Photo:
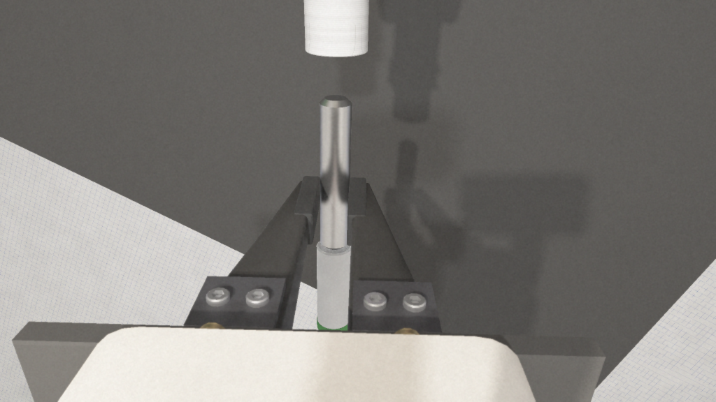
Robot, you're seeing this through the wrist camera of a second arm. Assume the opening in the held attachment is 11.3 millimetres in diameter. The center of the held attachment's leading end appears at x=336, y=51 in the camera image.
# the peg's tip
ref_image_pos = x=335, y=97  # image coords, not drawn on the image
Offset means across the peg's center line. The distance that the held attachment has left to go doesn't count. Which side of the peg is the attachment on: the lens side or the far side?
the far side

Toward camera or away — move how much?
2 mm toward the camera.

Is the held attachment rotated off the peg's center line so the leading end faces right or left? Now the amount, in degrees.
Right, 1°
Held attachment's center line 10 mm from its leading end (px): x=336, y=17
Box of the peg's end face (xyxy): [324, 94, 346, 100]
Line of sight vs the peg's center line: 75°
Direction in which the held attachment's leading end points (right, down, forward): [-0.02, 0.89, 0.45]
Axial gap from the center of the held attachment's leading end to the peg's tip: 14 mm
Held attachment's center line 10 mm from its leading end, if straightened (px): x=336, y=17
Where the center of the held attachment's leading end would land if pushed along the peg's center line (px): x=336, y=96
